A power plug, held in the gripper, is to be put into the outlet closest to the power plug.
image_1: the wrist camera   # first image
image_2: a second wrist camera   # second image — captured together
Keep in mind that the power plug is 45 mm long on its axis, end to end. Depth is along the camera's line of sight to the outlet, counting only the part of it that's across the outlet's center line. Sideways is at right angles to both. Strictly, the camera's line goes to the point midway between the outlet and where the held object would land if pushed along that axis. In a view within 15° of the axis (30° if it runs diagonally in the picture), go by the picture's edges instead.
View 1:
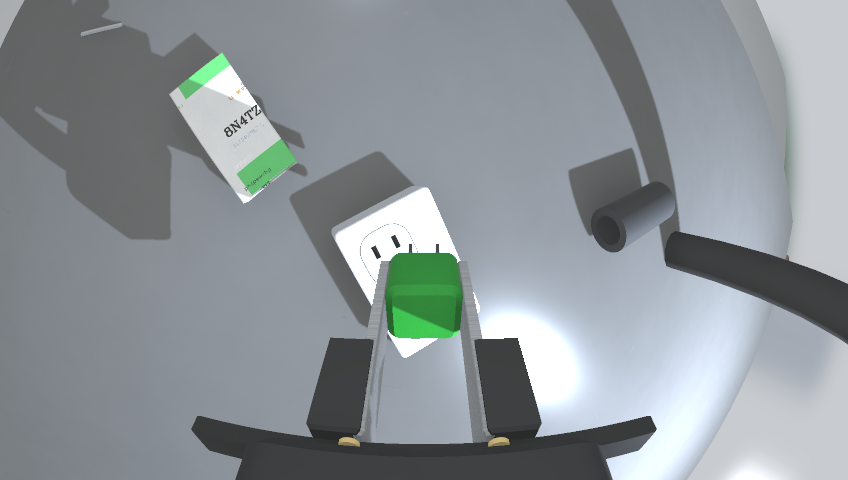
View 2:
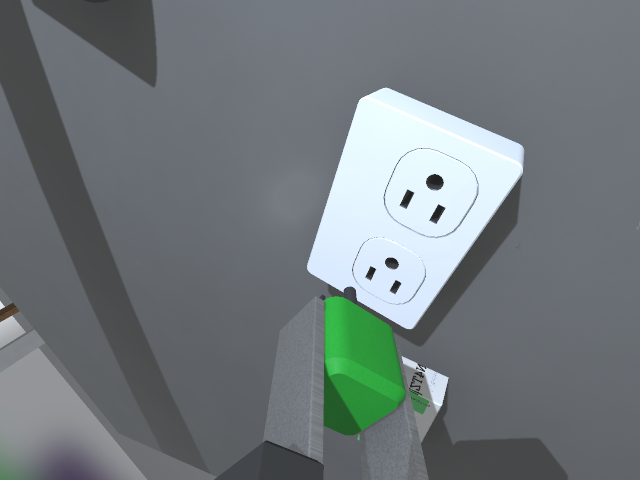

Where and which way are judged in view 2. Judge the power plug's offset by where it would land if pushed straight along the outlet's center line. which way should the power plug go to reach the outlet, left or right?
right

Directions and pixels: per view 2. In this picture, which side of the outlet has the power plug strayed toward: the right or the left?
It has strayed toward the left.

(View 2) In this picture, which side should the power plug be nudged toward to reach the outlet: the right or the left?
It should be nudged toward the right.

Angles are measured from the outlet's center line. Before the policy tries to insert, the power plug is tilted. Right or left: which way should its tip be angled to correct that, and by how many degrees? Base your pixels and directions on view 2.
Right, 25 degrees

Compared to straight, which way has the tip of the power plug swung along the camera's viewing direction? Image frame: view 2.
Away from the camera

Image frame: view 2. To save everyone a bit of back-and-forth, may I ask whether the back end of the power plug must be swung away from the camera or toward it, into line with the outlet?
Away

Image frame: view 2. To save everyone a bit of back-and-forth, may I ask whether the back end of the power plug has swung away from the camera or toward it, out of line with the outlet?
Toward

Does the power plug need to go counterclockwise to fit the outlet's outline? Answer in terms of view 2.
Yes

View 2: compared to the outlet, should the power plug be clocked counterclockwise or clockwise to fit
counterclockwise

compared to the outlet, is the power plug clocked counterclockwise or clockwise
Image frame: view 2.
clockwise
